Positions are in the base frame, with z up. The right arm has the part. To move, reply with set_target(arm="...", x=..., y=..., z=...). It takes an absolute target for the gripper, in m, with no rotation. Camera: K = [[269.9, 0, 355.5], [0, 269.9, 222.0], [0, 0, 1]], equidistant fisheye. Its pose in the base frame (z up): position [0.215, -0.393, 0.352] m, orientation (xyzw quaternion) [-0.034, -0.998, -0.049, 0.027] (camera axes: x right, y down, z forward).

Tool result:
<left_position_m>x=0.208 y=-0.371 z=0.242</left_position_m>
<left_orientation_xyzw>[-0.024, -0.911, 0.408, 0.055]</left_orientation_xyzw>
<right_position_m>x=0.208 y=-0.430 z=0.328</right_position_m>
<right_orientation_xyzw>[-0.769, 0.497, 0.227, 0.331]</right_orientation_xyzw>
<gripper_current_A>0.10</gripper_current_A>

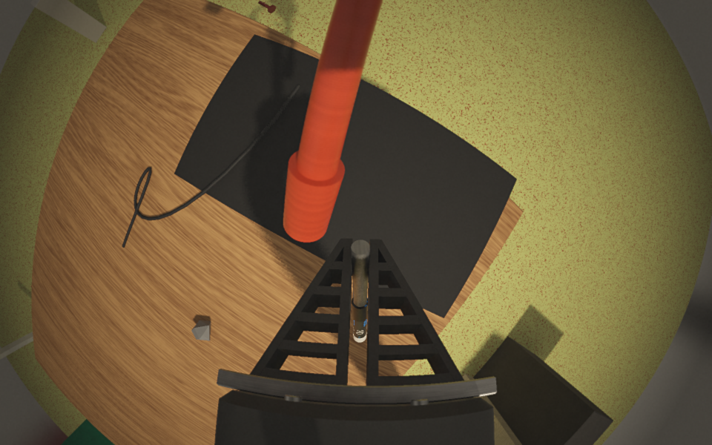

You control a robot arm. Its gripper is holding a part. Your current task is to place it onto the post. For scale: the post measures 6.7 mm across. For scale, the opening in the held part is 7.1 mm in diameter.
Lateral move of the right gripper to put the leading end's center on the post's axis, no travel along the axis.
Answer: set_target(arm="right", x=0.191, y=-0.434, z=0.323)
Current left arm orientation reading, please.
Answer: [-0.024, -0.911, 0.408, 0.055]
